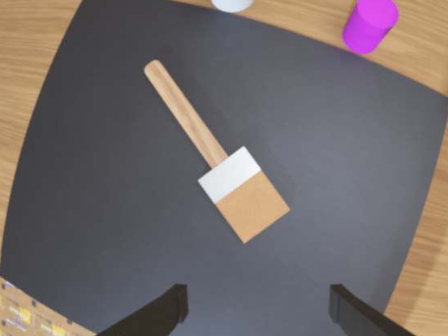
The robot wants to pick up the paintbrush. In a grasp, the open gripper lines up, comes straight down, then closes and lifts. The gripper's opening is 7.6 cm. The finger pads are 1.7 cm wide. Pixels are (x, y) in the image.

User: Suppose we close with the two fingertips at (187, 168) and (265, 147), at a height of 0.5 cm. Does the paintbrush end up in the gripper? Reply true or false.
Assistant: true
